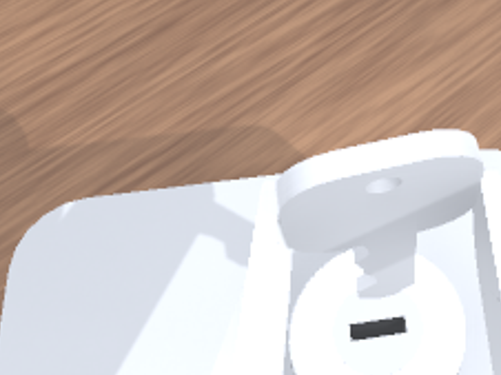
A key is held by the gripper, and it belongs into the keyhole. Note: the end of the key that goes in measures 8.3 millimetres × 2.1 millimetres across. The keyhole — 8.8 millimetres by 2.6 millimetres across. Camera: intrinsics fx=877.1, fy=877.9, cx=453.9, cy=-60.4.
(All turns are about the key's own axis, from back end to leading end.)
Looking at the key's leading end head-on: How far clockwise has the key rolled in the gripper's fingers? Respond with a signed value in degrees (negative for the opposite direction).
10
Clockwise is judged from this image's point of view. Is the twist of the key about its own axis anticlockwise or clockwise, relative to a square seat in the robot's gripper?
anticlockwise
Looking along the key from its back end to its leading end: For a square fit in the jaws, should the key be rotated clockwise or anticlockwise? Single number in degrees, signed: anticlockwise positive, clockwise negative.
-10
